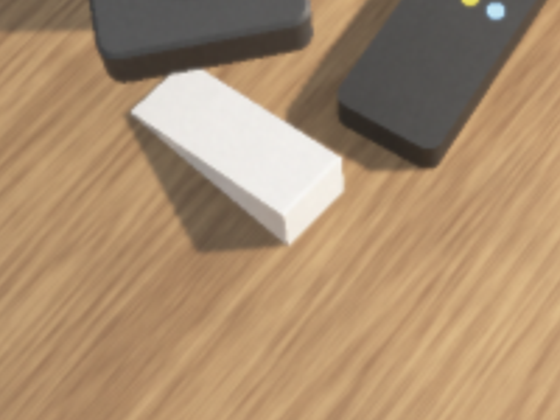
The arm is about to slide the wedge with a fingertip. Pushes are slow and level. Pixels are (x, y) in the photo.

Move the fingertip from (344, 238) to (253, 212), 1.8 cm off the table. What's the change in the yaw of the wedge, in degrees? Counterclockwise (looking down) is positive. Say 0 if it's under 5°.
-26
